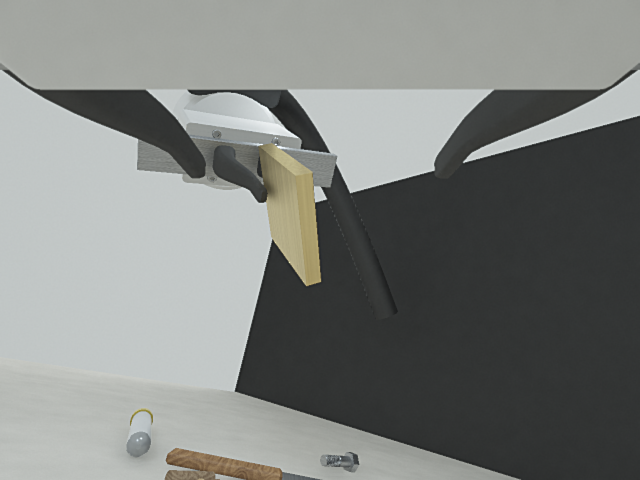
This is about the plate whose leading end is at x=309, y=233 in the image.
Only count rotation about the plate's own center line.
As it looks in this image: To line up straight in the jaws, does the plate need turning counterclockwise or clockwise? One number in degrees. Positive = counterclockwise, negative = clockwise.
-16

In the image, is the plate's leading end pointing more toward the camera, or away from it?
toward
